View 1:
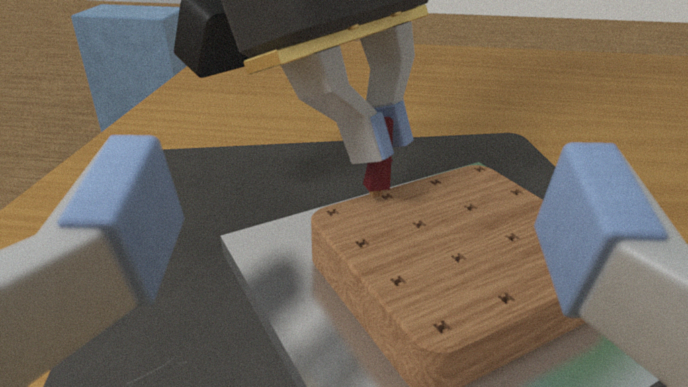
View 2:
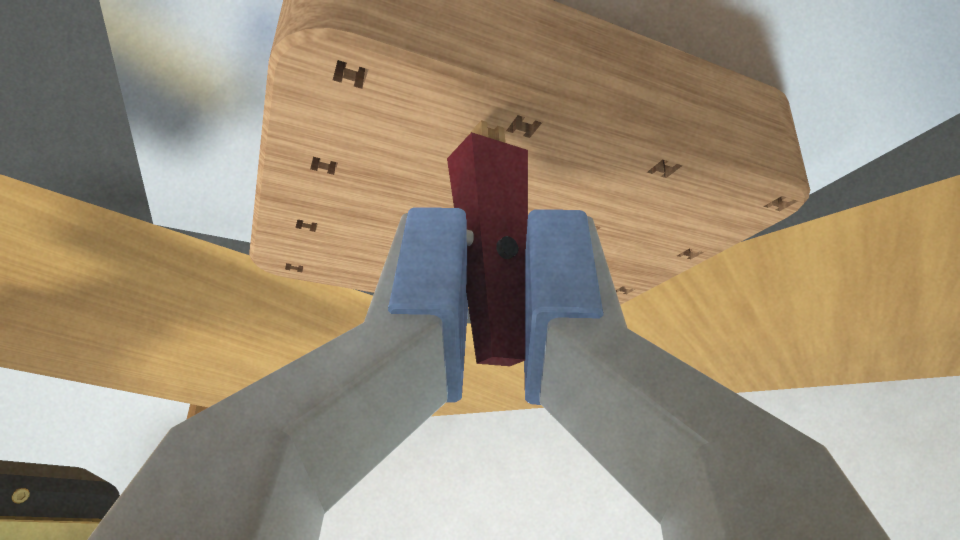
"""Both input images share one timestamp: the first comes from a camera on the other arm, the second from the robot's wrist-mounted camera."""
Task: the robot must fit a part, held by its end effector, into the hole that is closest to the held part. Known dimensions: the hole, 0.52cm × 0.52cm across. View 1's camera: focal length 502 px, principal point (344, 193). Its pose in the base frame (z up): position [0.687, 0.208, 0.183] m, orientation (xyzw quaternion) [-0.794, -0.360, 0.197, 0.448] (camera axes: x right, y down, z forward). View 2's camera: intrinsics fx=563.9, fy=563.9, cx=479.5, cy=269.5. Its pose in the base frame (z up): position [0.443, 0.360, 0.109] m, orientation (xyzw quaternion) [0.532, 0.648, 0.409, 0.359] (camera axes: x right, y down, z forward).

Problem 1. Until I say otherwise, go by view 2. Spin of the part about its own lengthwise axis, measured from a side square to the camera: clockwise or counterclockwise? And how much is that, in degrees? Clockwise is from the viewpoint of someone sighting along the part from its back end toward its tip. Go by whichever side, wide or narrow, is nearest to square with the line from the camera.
34° clockwise

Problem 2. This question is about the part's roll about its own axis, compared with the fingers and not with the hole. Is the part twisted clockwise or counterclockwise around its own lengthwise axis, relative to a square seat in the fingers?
Clockwise

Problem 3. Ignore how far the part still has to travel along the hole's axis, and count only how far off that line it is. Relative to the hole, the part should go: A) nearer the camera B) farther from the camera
B

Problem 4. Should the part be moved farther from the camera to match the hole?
Yes

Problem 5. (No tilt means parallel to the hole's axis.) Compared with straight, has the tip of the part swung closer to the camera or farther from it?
closer

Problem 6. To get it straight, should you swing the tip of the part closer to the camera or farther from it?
farther

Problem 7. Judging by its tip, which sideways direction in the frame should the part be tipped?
Right

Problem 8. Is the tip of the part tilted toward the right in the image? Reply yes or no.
no
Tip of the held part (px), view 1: (375, 195)
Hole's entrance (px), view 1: (386, 196)
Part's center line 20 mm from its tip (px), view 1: (379, 161)
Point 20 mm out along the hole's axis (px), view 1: (389, 164)
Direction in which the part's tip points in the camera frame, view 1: [-0.09, 0.87, 0.48]
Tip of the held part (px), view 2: (485, 130)
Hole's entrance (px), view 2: (523, 126)
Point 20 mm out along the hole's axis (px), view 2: (524, 217)
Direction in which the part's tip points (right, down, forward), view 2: [-0.05, -0.92, 0.38]
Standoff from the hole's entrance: 3.3 mm
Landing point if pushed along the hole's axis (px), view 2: (486, 116)
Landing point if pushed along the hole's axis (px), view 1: (374, 200)

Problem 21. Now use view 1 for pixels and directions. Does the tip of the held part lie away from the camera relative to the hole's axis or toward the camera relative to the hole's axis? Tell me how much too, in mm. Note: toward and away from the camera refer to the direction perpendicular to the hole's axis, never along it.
4.6 mm toward

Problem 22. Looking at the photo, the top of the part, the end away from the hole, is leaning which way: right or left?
right

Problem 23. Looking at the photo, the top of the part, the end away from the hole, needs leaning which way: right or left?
left
